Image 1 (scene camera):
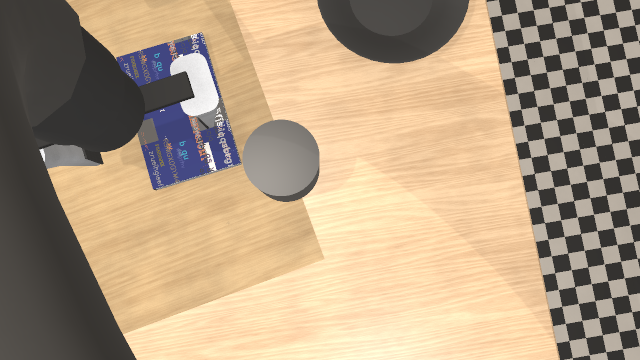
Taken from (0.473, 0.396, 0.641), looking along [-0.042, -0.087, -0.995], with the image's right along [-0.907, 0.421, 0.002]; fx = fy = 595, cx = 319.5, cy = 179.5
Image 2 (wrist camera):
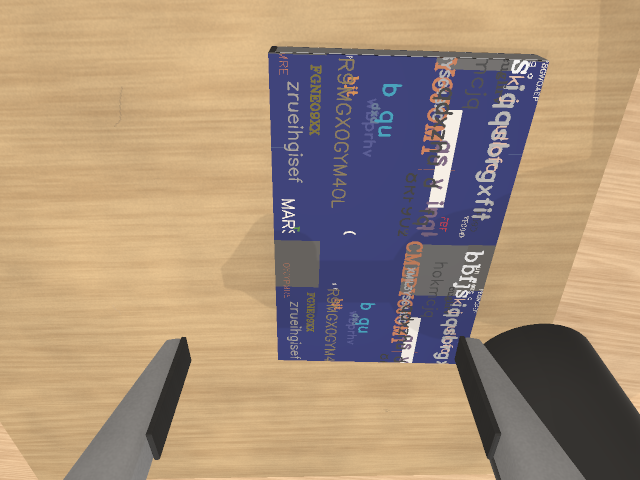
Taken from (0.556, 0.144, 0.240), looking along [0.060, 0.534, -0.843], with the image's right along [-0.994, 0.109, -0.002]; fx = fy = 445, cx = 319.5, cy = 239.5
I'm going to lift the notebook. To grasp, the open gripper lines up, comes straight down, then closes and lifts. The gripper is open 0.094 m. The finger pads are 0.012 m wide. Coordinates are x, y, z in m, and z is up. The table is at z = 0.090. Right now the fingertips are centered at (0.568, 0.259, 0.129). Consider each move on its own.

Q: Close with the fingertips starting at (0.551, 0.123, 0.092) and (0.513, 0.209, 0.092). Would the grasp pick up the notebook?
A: No

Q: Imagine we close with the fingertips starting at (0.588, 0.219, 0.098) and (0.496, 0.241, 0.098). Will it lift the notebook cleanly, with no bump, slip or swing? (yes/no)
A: yes

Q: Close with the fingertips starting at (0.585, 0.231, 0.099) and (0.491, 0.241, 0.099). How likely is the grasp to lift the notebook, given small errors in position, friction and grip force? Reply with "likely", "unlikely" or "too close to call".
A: too close to call

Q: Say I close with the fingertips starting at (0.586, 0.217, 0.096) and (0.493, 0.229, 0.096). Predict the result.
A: It's held firmly, and lifts cleanly.

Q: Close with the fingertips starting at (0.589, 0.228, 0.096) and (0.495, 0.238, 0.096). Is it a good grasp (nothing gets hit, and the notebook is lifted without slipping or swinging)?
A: Yes

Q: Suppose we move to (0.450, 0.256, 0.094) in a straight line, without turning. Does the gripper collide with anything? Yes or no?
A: Yes

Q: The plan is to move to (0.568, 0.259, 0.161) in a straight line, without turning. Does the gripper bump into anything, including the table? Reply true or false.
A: false

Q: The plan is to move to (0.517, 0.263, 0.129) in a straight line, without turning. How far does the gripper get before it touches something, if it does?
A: All the way

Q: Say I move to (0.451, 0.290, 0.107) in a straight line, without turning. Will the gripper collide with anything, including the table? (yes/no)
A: no

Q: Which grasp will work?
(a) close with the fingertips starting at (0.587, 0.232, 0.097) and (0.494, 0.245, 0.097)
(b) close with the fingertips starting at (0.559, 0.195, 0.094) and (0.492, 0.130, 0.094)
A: (a)

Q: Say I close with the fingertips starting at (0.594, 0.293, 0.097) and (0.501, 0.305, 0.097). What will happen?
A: A finger hits the cylinder on the way in.
